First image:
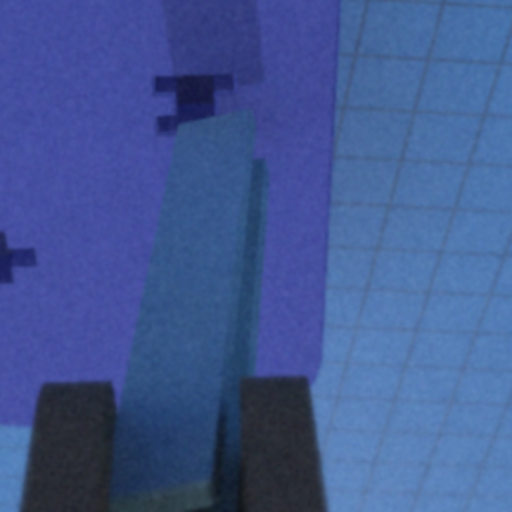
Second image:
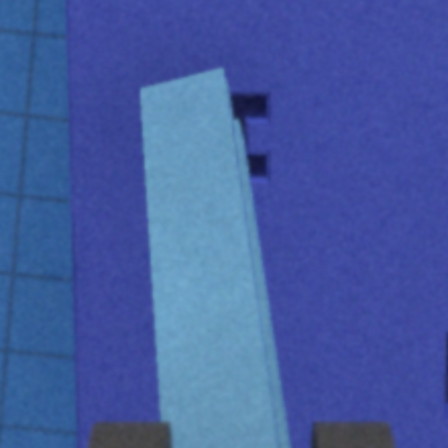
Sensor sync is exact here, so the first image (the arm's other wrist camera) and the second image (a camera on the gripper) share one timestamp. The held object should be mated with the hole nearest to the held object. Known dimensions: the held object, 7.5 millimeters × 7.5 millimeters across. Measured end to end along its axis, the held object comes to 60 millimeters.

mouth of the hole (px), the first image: (195, 105)
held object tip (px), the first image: (224, 148)
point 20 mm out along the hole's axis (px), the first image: (197, 258)
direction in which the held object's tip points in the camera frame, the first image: [0.09, -0.42, 0.90]
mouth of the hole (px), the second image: (224, 137)
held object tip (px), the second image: (192, 110)
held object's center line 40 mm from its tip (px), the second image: (225, 419)
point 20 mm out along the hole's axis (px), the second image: (223, 192)
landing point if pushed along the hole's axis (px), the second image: (192, 104)
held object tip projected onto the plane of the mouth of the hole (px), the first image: (223, 126)

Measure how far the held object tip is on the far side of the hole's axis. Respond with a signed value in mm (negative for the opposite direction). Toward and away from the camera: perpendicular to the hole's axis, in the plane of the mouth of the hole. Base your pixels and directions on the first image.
3.1

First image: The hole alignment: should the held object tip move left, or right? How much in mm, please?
left, 2.8 mm

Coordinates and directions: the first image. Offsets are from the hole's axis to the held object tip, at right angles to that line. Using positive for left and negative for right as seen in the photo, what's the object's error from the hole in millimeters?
-2.8 mm

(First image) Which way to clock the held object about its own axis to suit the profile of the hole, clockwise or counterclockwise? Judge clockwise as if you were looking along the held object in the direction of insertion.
clockwise

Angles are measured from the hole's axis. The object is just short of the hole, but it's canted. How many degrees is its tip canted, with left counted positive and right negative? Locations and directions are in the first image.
-4°

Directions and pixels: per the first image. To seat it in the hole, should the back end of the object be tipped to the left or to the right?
right

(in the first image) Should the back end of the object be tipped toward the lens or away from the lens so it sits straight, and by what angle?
Away from the lens, 21°

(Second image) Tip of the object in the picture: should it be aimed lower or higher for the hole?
lower
